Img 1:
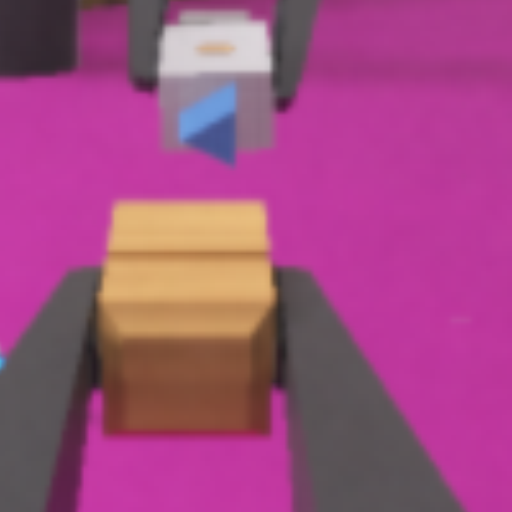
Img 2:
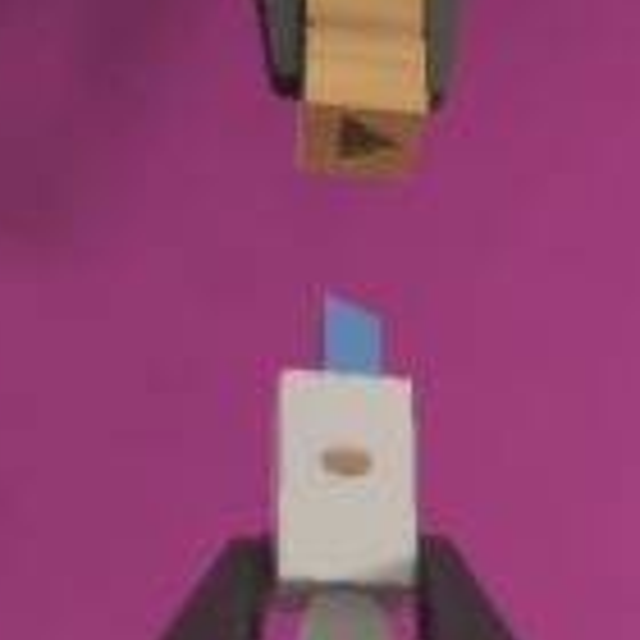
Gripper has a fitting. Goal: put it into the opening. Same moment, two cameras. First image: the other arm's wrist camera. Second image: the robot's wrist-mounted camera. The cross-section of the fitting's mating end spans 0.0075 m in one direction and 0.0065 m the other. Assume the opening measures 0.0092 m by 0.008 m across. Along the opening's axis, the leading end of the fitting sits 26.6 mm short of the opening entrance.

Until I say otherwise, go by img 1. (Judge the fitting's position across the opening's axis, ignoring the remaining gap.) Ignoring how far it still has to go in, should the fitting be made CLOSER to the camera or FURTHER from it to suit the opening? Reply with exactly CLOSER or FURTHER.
FURTHER

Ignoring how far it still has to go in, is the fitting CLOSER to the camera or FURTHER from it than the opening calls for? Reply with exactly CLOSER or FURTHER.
CLOSER

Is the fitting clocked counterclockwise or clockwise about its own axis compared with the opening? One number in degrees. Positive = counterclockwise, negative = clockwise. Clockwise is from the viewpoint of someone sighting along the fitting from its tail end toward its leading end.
-1
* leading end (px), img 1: (217, 140)
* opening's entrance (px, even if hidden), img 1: (189, 263)
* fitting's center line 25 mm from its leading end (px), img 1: (215, 77)
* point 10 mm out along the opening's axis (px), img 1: (190, 224)
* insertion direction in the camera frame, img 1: [0.00, 0.37, -0.93]
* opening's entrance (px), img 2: (359, 143)
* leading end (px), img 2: (340, 313)
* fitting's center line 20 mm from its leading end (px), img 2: (340, 478)
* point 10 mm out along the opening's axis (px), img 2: (360, 211)
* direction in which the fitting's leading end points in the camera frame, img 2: [-0.01, -0.91, 0.41]
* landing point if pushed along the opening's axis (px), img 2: (339, 122)
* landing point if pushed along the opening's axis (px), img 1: (219, 230)
